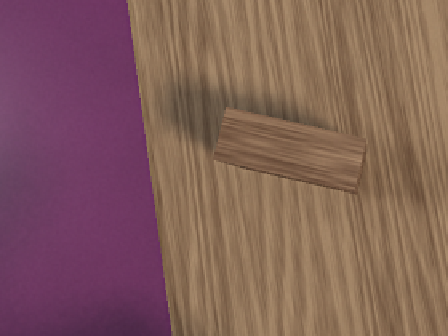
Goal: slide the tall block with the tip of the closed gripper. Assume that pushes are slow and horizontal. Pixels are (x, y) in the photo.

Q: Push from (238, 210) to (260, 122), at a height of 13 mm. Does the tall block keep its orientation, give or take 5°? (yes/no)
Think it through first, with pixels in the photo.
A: In the photo, it goes mostly up.
The center of mass is at (298, 155). Projected to the push's height, it's at (303, 158).
The push's line passes left of the center of mass.
Pushing up, left of the center of mass, turns it clockwise.
Answer: no
